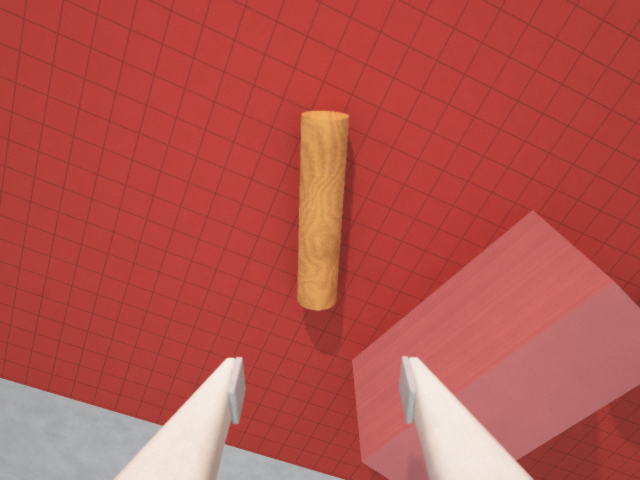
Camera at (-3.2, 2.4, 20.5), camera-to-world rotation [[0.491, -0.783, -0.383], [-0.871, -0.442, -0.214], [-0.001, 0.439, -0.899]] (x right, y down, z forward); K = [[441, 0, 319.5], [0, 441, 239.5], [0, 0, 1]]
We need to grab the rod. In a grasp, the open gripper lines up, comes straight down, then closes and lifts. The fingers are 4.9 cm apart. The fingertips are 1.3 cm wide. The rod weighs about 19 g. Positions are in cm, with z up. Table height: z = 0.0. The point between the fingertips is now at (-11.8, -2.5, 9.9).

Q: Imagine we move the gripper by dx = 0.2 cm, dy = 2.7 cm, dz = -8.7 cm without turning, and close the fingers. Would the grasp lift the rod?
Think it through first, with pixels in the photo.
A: Open fingertips: (222, 219) and (325, 219)
Their height above the table: 1.2 cm
Way in: a finger hits the rod at (326, 213).
Answer: No

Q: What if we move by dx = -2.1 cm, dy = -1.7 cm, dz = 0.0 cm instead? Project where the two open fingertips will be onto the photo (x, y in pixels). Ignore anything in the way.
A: (264, 432) and (408, 432)

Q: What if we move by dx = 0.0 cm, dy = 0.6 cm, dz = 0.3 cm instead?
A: (225, 371) and (385, 371)
